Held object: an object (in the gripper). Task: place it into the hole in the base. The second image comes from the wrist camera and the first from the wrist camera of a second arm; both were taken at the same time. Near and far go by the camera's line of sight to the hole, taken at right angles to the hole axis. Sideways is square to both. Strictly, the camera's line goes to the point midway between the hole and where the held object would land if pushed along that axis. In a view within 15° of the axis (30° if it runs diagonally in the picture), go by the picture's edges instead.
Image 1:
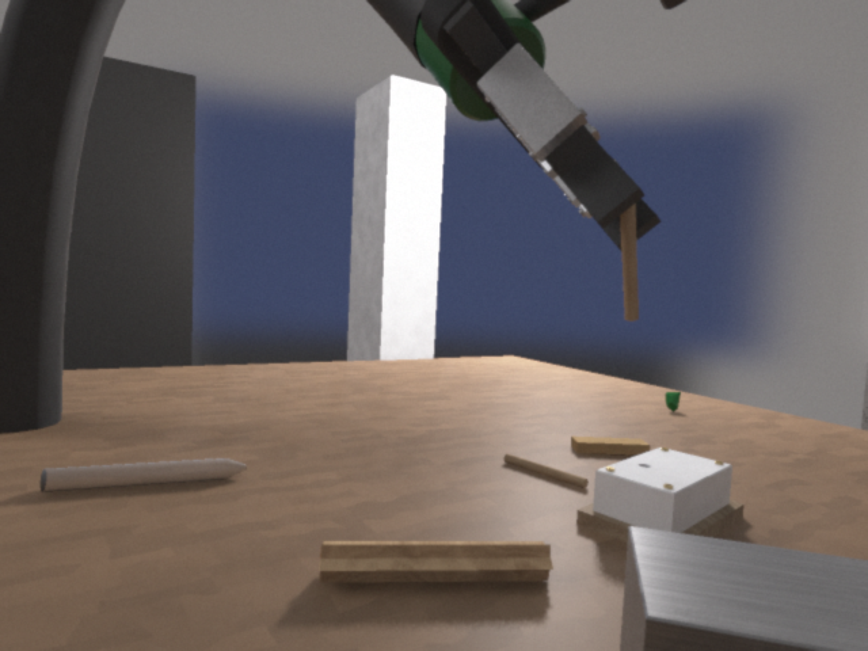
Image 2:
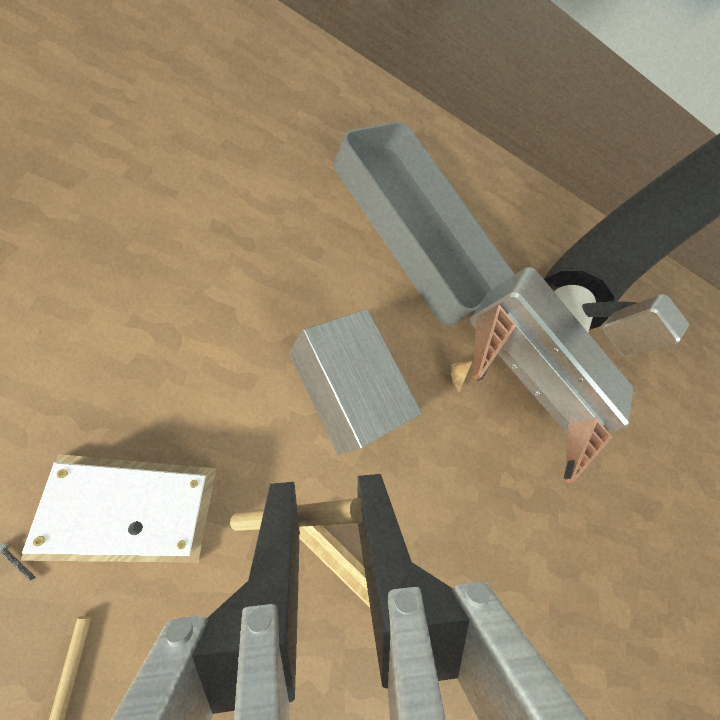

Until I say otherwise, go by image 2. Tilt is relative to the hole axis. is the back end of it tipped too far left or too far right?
right

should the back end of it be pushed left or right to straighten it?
left

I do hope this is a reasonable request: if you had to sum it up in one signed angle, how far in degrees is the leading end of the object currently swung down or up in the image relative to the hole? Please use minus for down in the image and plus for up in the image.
-4°

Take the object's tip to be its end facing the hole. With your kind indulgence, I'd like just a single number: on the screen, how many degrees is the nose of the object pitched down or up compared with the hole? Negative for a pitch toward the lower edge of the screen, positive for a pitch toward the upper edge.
-4°

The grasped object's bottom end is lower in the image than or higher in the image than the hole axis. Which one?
higher

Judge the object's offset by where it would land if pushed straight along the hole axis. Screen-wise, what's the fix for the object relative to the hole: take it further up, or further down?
Take it further down on the screen.

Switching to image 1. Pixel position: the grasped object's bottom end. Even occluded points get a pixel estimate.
(631, 318)

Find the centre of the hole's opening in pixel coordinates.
(644, 465)

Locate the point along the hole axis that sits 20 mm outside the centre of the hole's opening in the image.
(647, 430)

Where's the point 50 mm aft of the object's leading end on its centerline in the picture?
(627, 217)

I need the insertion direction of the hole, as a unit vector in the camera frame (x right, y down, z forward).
[-0.05, 1.00, 0.07]

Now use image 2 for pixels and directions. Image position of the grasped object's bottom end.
(237, 521)

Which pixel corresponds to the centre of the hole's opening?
(135, 528)

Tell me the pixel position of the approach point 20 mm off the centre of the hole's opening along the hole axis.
(129, 530)

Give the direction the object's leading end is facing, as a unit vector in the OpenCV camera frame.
[-0.72, 0.32, 0.62]

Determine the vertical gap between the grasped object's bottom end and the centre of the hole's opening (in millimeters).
83.1 mm

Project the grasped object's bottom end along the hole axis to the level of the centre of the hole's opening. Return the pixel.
(223, 514)

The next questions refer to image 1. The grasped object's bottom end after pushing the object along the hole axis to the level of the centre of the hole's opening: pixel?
(619, 486)

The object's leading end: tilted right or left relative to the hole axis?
right

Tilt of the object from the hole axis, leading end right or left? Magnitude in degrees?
right, 5°
